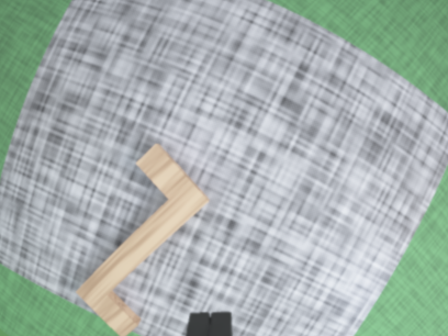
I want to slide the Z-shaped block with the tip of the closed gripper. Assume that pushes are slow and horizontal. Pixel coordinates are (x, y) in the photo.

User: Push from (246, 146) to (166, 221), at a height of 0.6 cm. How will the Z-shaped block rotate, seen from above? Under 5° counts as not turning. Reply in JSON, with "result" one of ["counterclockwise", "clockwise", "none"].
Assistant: {"result": "none"}
